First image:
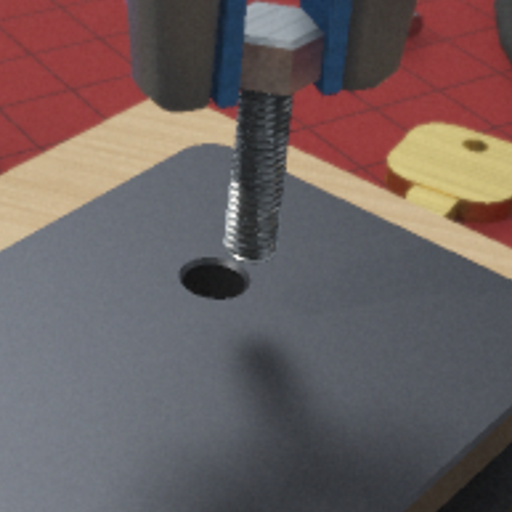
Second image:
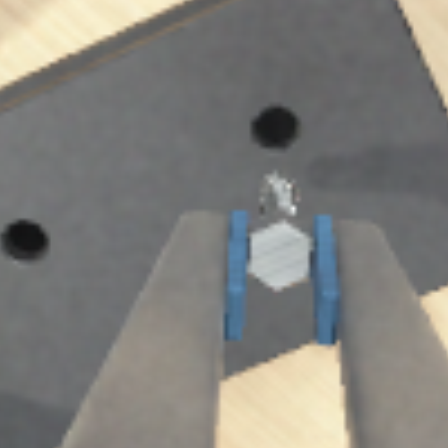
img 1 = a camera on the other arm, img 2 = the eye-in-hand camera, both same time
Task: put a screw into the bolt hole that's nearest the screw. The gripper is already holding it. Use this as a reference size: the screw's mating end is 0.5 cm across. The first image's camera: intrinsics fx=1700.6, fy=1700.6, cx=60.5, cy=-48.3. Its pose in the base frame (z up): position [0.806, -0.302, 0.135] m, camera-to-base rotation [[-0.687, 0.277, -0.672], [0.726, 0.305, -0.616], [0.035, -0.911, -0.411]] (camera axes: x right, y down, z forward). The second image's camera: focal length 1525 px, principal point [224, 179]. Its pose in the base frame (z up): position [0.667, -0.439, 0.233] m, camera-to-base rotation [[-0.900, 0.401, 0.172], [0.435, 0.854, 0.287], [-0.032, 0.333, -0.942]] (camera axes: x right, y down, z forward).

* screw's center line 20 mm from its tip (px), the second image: [279, 247]
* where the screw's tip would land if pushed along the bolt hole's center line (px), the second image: [278, 172]
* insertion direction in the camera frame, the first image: [-0.03, 0.91, 0.41]
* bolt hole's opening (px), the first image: [214, 278]
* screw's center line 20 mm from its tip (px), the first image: [269, 57]
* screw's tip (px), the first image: [250, 249]
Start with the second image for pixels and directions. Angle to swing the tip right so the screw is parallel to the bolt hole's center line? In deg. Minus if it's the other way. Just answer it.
0
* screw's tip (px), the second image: [278, 189]
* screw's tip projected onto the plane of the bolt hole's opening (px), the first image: [244, 311]
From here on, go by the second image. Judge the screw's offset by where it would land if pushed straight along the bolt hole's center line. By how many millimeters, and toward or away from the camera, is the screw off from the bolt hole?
6 mm away from the camera.
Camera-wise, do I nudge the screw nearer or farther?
nearer
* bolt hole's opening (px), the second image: [276, 130]
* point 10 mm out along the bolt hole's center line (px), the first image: [222, 190]
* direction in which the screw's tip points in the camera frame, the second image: [0.03, -0.33, 0.94]
